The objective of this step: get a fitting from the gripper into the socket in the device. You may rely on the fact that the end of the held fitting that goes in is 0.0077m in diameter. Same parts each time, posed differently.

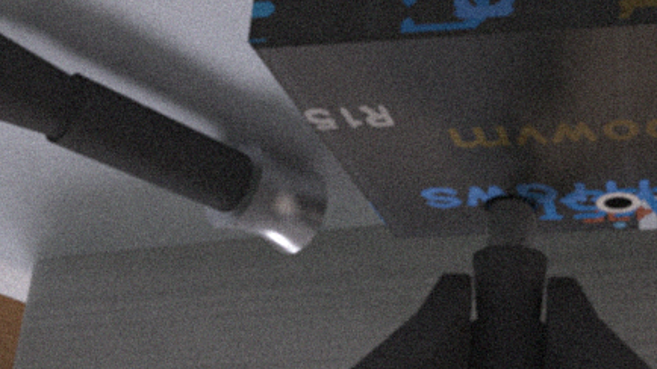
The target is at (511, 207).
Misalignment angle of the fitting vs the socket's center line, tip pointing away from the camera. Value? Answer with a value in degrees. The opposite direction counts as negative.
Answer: 0
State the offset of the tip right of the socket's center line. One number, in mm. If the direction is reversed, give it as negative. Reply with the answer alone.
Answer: 0.0
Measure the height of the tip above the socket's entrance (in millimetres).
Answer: 0.2

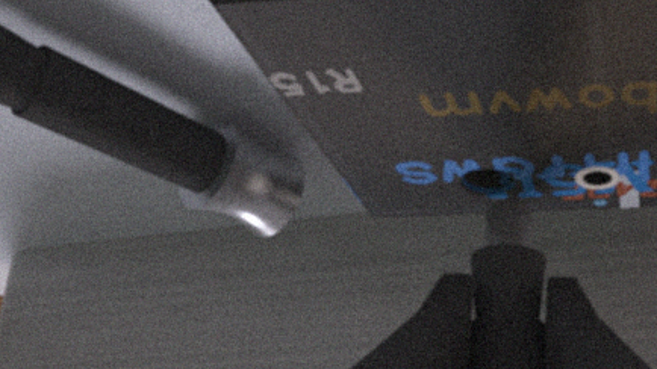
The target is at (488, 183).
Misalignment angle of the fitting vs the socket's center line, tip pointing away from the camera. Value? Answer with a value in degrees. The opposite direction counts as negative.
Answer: 0
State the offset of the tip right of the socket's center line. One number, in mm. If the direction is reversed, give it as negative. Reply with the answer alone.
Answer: +3.2
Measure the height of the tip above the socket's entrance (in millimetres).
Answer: 2.3

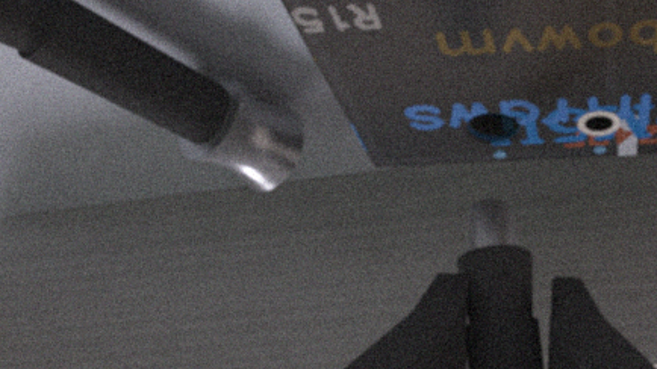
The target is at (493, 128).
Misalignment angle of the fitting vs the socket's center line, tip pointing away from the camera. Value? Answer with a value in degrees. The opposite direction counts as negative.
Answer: -2
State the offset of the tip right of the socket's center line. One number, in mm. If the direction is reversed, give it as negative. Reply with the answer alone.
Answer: -0.7
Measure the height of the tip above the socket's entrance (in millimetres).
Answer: 12.9

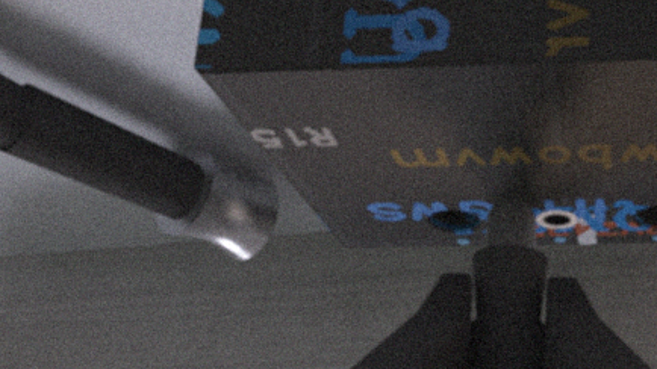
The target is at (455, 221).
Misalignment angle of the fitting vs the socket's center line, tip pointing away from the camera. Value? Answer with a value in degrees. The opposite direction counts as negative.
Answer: 0
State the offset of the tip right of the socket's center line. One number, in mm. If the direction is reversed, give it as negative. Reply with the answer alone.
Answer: +8.9
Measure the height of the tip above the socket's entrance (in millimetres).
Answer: 0.2

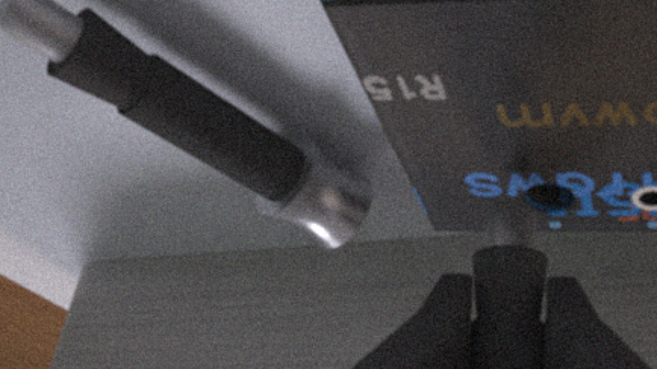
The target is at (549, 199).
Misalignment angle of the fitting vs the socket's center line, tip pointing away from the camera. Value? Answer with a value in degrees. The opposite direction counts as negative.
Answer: -6
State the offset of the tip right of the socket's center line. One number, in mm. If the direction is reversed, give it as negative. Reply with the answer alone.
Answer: -5.9
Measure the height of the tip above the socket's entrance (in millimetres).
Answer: 4.3

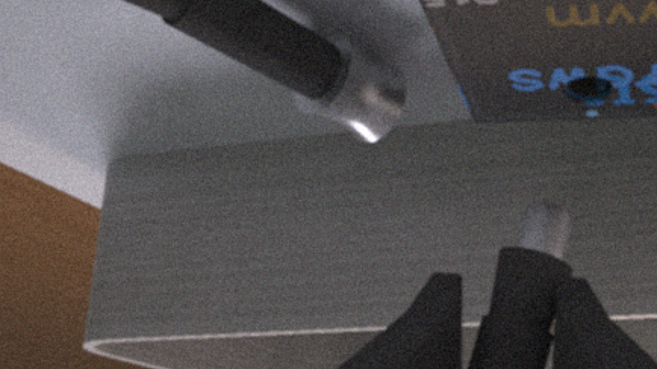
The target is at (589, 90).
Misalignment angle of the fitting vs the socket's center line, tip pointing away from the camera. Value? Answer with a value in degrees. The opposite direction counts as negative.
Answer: 0
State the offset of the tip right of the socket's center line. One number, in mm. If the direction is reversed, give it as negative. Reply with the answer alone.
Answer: -6.0
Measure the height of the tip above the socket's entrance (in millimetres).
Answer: 24.5

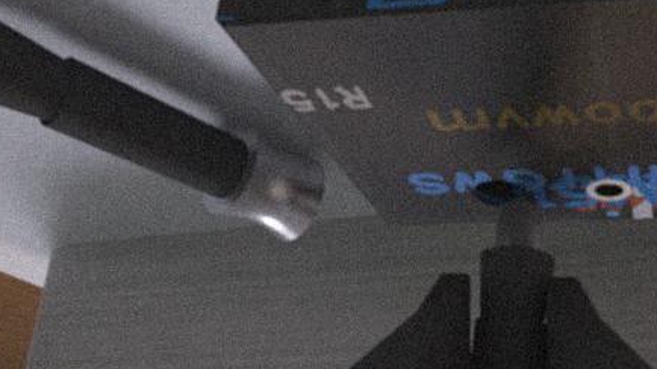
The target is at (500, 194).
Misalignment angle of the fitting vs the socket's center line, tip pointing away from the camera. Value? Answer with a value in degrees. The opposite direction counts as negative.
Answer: 0
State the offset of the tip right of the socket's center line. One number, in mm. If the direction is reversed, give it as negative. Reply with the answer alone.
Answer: +3.5
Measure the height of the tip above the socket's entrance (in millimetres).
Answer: 1.0
